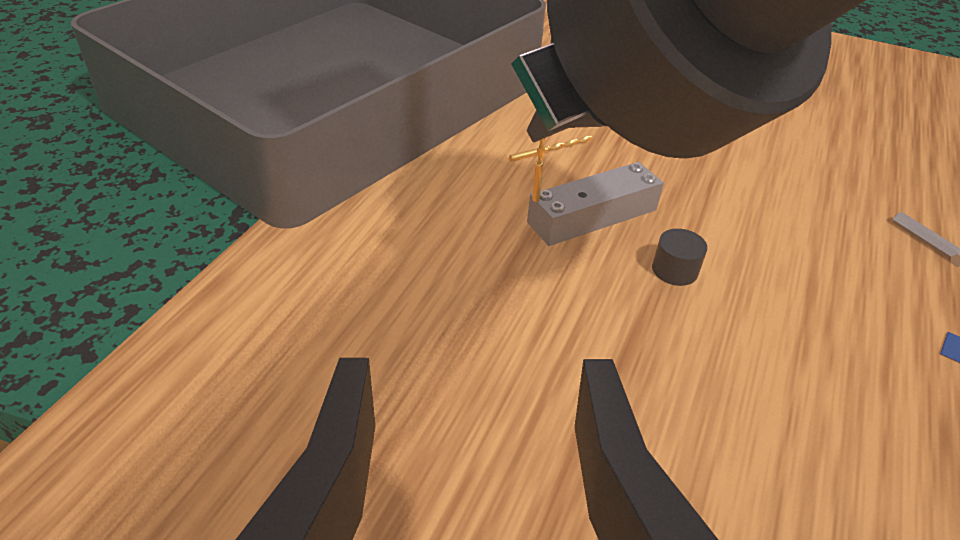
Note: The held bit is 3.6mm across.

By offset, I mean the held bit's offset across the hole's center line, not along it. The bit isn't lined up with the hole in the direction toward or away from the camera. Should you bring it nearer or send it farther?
Farther
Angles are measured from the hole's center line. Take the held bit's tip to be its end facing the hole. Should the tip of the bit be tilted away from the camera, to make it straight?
No
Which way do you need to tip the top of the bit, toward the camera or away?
away
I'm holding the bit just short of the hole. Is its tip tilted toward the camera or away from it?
Away from the camera.
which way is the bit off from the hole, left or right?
left
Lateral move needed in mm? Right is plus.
20.9 mm
